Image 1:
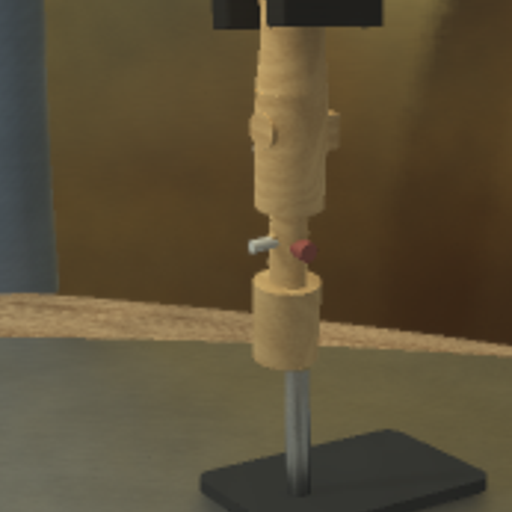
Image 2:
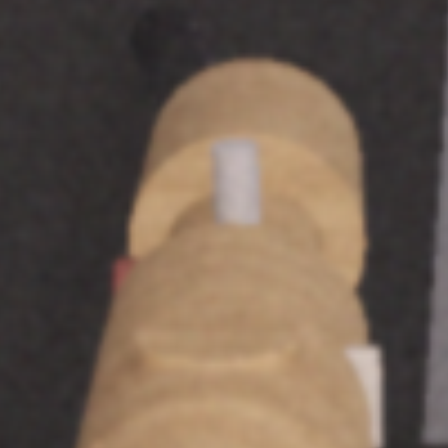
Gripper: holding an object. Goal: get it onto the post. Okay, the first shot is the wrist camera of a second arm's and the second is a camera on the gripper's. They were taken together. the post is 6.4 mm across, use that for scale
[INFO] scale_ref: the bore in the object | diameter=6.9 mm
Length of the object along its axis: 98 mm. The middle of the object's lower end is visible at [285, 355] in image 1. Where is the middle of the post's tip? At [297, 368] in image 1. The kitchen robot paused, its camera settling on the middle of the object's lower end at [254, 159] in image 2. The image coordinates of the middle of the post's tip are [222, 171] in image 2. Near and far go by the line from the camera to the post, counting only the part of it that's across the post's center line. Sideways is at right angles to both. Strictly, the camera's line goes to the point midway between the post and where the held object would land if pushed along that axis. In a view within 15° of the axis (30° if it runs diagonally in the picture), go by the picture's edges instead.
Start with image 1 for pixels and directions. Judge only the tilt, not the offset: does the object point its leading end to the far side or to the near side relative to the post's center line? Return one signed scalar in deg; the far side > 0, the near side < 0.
12

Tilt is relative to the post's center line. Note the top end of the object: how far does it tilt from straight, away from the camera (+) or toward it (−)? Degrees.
-12°

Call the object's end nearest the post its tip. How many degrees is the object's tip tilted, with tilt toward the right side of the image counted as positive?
-2°

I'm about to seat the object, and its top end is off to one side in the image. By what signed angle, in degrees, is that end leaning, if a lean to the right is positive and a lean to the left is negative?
2°
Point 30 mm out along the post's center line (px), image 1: [295, 253]
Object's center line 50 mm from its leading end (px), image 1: [290, 171]
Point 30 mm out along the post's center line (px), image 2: [291, 330]
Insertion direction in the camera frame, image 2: [-0.02, -0.34, 0.94]
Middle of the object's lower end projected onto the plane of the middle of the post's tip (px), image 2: [247, 144]
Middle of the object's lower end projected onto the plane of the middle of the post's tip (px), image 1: [285, 367]

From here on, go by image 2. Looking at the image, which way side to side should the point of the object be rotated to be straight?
Left

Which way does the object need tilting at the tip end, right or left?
Left

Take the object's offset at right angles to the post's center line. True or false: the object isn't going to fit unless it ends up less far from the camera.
False

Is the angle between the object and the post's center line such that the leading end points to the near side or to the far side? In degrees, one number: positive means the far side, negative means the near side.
9

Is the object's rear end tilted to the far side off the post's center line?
No
